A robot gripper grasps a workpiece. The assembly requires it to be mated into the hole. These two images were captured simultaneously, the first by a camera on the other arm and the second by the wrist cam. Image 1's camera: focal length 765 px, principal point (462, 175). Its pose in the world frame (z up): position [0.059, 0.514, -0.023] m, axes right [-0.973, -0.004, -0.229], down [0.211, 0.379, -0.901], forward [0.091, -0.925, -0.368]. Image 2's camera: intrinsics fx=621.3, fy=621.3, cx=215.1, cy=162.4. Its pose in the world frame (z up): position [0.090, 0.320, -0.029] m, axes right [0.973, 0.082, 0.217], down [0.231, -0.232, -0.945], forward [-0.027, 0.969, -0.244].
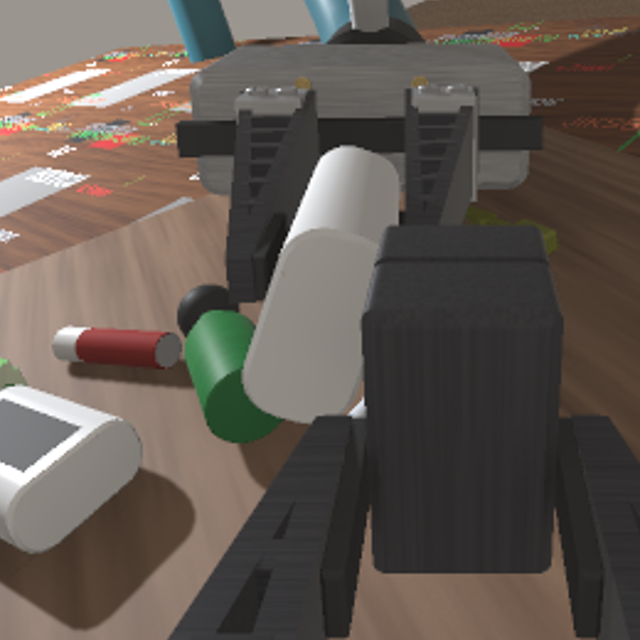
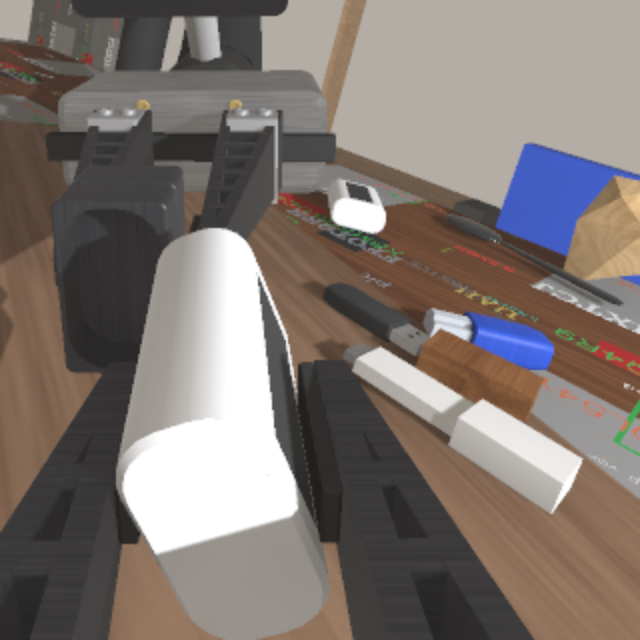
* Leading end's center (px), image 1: (317, 332)
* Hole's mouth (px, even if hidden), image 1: (462, 341)
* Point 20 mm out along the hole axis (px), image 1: (462, 276)
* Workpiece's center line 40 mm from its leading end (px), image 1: (340, 232)
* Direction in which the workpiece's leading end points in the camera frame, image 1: [0.07, 0.29, -0.96]
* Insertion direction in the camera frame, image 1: [0.00, 0.33, -0.94]
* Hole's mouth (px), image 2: (113, 292)
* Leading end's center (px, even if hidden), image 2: (224, 305)
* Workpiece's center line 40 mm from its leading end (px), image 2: (226, 492)
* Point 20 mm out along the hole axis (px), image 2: (83, 355)
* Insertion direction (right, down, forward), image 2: [0.08, -0.28, 0.96]
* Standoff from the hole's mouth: 3 mm
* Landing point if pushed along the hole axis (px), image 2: (225, 297)
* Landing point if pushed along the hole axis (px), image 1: (313, 344)

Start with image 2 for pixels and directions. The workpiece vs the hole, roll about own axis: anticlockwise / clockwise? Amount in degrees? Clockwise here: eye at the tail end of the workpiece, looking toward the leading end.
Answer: Anticlockwise, 20°

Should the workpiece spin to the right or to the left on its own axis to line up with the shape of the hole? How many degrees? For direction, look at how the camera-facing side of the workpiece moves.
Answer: Right, 20°

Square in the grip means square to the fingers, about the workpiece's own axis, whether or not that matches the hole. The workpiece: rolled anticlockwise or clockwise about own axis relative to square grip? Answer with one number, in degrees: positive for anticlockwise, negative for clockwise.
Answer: +20

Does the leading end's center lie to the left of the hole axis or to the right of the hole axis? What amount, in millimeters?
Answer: Right, 20 mm

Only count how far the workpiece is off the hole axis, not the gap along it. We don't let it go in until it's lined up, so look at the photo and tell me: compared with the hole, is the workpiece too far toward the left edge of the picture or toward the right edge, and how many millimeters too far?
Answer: Toward the right edge, 20 mm

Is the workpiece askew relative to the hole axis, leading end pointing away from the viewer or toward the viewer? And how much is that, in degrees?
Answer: Toward, 1°

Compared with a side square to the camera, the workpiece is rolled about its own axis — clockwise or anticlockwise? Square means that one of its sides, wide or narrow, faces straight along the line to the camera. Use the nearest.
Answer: Anticlockwise
